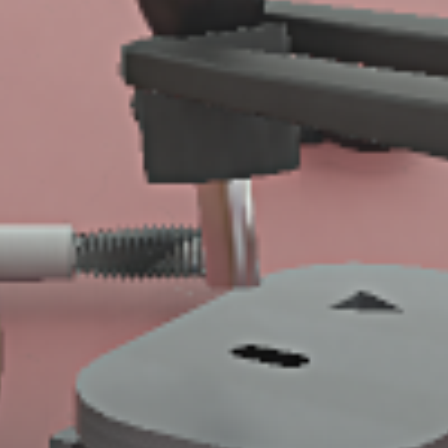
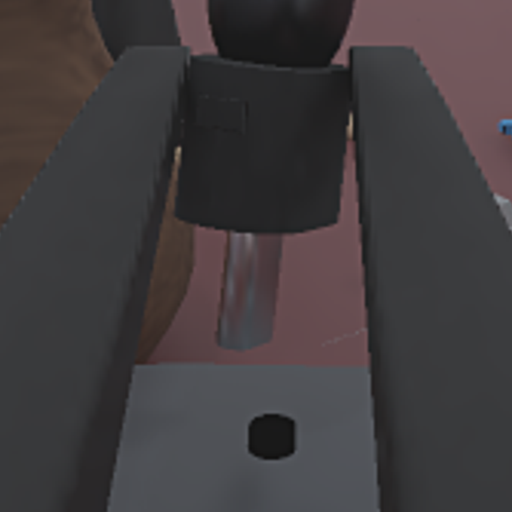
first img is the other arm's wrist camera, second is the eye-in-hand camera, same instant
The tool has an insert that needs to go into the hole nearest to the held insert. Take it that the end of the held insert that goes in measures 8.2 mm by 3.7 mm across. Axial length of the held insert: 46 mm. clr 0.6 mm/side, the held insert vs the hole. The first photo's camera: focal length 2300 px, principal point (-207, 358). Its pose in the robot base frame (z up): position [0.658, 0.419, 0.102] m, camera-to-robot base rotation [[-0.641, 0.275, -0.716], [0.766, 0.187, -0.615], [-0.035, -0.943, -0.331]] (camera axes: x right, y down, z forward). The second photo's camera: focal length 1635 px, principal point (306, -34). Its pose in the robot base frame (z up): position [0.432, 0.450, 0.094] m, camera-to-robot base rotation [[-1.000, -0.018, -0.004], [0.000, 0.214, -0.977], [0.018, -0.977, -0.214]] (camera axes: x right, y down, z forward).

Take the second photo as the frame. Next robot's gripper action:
Swing the insert's rear end 5.3° left and 11.5° to the near side, pivoting on its tip. Roll it 27.0° counterclockwise, as seen from its rear end. Shift the insert 2.9 mm right and 3.3 mm to the near side. Then slide it straight in.
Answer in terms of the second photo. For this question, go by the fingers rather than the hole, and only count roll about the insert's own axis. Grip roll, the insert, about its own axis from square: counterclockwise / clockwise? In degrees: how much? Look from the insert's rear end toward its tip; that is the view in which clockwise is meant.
26.3° clockwise
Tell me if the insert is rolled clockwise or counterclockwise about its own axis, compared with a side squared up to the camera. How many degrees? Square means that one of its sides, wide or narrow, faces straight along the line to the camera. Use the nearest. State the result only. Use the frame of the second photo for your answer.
27.0° clockwise
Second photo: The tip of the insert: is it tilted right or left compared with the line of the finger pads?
Left
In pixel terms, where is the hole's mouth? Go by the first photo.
(270, 356)
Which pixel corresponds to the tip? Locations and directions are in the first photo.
(233, 286)
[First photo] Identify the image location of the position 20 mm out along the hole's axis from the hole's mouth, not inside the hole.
(276, 187)
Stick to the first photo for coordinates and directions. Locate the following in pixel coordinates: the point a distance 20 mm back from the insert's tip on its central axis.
(215, 110)
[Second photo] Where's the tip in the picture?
(244, 342)
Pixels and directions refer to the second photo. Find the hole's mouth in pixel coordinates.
(272, 436)
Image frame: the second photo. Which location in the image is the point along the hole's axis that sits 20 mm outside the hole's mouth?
(275, 249)
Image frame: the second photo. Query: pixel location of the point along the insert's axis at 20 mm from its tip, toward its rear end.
(265, 146)
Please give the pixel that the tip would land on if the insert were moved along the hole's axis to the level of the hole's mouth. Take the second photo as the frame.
(243, 420)
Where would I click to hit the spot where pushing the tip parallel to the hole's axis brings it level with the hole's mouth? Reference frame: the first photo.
(231, 358)
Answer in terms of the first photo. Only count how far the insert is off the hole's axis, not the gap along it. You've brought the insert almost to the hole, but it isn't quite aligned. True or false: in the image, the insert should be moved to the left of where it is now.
False
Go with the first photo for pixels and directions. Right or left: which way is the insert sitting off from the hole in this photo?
left
